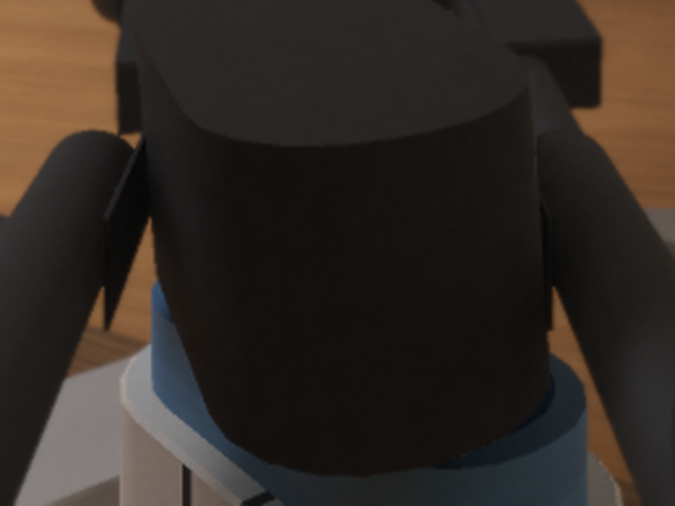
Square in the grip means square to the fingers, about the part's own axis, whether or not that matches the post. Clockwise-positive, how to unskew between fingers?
+17°
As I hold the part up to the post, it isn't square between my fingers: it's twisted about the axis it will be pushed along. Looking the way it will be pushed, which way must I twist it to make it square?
Clockwise
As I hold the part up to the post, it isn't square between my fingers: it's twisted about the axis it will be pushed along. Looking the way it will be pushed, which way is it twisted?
Counterclockwise
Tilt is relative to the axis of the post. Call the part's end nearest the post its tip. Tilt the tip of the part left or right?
Left
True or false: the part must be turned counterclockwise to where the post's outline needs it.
True
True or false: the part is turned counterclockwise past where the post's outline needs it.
False
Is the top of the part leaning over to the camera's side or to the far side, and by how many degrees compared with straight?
To the camera's side, 3 degrees.
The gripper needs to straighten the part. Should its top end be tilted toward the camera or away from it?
away
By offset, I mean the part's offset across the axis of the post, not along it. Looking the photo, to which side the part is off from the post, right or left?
Left
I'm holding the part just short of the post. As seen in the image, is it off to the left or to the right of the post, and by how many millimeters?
To the left, 1.9 mm
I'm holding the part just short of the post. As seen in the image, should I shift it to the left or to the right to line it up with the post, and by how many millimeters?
To the right, 1.9 mm
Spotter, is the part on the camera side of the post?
No
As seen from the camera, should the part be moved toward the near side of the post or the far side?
near
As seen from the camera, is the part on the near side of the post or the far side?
far
